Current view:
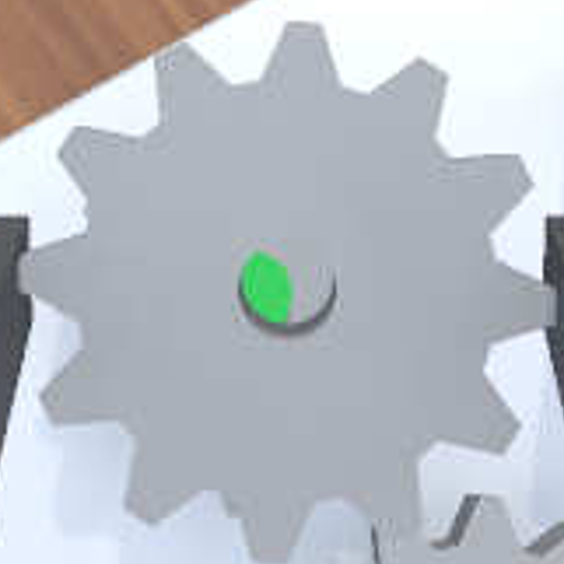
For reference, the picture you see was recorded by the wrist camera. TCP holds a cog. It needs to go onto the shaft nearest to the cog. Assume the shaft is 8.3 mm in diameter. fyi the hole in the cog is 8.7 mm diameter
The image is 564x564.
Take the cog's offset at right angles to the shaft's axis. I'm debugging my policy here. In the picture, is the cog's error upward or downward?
Upward
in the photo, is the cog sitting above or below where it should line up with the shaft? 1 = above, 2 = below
1
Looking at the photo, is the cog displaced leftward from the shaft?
No
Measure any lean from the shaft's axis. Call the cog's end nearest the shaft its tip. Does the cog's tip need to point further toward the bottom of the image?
Yes
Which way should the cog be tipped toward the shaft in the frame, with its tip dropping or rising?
dropping
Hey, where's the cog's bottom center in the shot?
(287,278)
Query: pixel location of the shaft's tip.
(251,293)
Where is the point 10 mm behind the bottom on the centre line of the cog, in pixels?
(287,285)
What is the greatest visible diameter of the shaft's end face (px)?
82
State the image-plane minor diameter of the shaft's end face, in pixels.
81
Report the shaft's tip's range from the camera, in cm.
20.0 cm
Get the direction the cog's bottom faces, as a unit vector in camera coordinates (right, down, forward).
[0.00, 0.09, 1.00]
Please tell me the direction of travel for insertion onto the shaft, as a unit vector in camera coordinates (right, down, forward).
[-0.01, 0.22, 0.98]
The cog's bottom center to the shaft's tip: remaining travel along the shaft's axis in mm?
Unclear when looking along the axis: about 0 to 21 mm. A look from the side would help.
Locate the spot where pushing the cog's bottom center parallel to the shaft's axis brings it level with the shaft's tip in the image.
(285,286)
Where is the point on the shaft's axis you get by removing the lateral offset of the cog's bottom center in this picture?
(251,285)
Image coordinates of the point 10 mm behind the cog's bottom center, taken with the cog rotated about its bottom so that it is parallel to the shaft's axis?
(288,270)
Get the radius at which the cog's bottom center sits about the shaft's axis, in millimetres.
3.5
